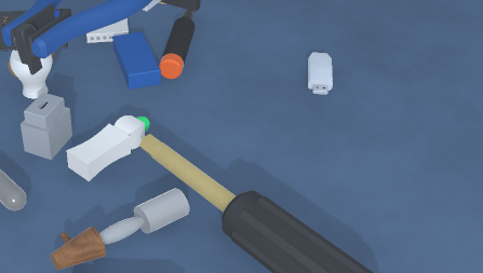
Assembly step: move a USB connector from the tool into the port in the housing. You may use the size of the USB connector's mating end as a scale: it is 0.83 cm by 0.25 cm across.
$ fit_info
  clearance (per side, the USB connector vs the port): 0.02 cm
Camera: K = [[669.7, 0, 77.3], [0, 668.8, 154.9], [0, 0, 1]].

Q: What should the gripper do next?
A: Swing the USB connector's rear end 9 degrees to the right and 5 degrees nearer to the camera, pivoting on its tip. Roll it 8 degrees anticlockwise, as seen from its rear end. Move the USB connector 1 mm to the right. Then guide it straight in.

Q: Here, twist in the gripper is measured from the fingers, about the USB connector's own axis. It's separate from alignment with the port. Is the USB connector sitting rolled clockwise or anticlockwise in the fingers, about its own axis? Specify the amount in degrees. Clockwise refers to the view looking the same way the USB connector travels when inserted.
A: Hard to tell from this view: somewhere between 8 degrees clockwise and 20 degrees anticlockwise. A closer look or another angle would help.
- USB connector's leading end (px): (36, 71)
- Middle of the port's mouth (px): (43, 104)
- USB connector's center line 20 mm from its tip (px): (26, 36)
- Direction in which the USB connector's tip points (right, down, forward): [0.23, 0.78, 0.58]
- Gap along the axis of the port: 21 mm
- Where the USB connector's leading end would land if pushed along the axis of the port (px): (41, 104)
